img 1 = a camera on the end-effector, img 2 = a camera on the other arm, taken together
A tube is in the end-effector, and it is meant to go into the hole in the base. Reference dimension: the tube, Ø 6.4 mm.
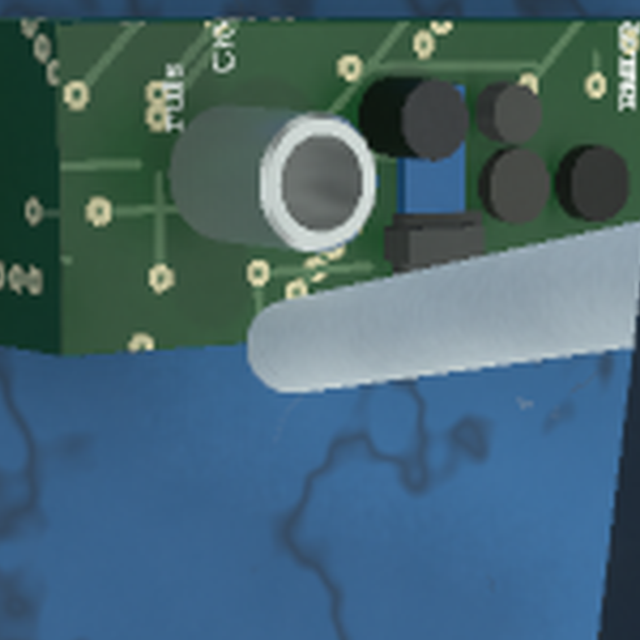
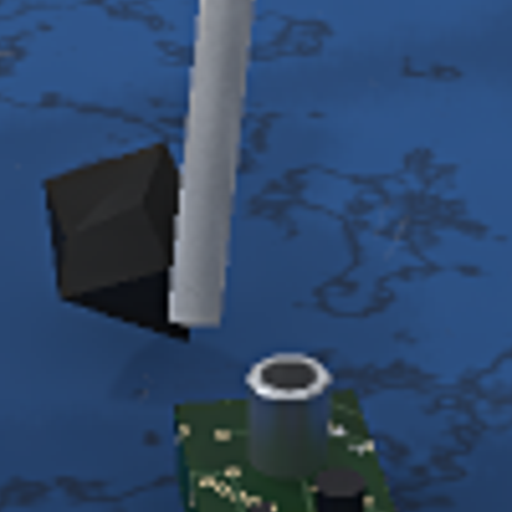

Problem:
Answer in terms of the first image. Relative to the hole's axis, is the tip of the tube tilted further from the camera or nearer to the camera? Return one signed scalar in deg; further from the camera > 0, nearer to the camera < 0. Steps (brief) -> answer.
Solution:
If it were straight, the tube would be seen about 34° from end-on
It's seen about 15° from end-on
Its rear end leans 34 - 15 = 19° nearer to the camera, so its tip points further from the camera
Answer: 19

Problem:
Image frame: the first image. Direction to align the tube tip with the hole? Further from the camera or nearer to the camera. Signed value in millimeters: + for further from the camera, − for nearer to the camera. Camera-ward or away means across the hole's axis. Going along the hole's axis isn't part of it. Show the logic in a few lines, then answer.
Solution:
The first image: tip at (292, 346), hole at (322, 183)
The second image: tip at (194, 320), hole at (289, 375)
Let g be the gap along the axis, d the offset away from the first image's camera, and s the offset downward in the first image
s ≈ 11.5 mm
In the first image it looks -1.0 mm out along the axis: 0.57 g + 0.82 d - 0.03 s = -1.0
In the second image it looks 6.5 mm out along the axis: 0.84 g - 0.54 d = 6.5
Solving: g = 5.0 mm, d = -4.3 mm
Answer: 4.3

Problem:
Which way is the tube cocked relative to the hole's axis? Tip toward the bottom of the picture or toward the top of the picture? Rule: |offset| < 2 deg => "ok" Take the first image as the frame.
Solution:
Down

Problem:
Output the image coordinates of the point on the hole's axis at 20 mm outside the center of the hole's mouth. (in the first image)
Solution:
(495, 201)

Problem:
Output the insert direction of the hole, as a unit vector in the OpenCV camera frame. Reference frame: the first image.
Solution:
[-0.70, -0.13, 0.70]

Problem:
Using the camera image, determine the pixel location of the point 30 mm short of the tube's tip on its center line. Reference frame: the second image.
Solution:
(219, 73)

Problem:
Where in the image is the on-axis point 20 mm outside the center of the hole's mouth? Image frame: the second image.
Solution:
(290, 229)

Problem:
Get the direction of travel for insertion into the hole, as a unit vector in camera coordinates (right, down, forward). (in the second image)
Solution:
[-0.02, 0.88, 0.47]

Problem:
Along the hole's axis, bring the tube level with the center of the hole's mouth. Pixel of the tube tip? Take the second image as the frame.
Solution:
(194, 355)

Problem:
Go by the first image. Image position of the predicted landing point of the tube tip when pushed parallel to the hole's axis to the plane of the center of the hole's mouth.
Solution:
(251, 340)

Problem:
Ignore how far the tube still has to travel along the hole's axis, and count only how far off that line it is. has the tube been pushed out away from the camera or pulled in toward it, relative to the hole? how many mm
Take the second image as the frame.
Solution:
pushed out away from the camera, 4.5 mm

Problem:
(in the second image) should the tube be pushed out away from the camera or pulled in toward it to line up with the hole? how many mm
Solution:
pulled in toward the camera, 4.5 mm

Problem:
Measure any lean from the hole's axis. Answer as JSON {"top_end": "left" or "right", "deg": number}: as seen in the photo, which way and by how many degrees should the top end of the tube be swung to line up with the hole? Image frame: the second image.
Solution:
{"top_end": "left", "deg": 6}

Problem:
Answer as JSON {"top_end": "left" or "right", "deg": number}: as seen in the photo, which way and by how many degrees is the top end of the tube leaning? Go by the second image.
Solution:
{"top_end": "right", "deg": 6}
